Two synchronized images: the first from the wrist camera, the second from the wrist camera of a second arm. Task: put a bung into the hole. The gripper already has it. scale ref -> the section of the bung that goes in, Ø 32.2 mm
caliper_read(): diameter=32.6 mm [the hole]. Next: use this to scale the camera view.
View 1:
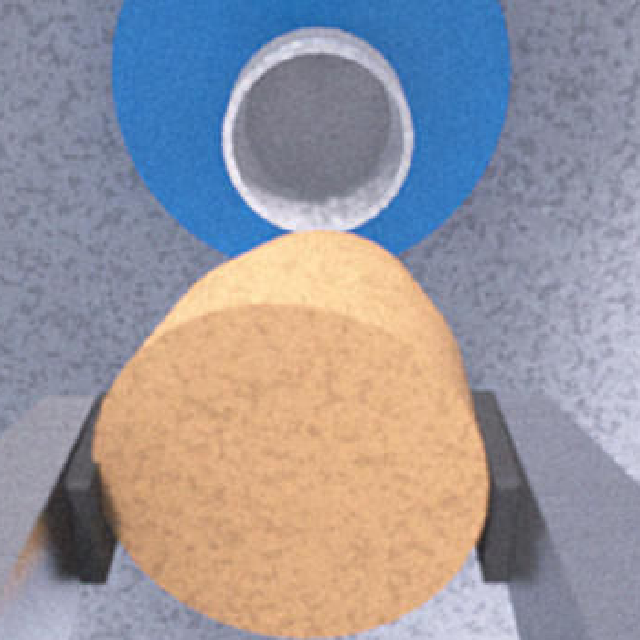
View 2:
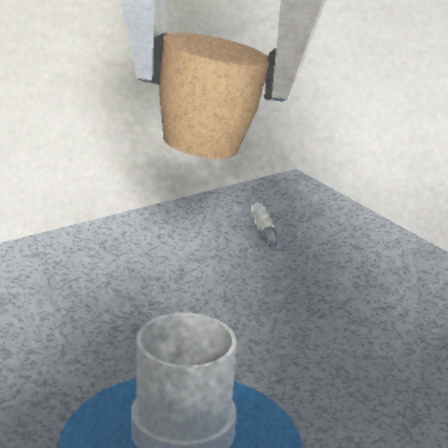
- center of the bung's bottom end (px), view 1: [323, 327]
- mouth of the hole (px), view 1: [318, 141]
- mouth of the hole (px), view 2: [186, 339]
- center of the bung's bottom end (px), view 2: [200, 145]
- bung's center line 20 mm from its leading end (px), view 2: [210, 85]
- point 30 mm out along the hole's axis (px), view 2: [189, 266]
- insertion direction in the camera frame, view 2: [-0.10, 0.83, 0.55]
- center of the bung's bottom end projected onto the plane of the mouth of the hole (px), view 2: [193, 321]
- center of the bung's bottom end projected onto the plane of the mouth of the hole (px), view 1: [320, 205]
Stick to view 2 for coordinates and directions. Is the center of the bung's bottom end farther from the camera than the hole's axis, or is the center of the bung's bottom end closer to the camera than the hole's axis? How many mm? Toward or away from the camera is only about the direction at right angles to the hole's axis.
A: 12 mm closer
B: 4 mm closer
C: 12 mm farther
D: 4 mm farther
C
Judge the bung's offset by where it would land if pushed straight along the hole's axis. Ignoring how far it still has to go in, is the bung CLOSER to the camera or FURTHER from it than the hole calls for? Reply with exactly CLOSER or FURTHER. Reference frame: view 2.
FURTHER
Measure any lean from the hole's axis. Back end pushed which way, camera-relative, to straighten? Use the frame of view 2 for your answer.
Toward the camera.
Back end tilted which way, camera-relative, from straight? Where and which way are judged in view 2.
Away from the camera.
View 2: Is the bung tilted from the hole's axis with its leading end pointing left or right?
left
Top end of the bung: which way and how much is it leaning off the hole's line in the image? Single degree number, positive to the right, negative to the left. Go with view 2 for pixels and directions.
7°
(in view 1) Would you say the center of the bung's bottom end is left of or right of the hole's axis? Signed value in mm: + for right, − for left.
1
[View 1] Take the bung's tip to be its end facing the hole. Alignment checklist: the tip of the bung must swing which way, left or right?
left
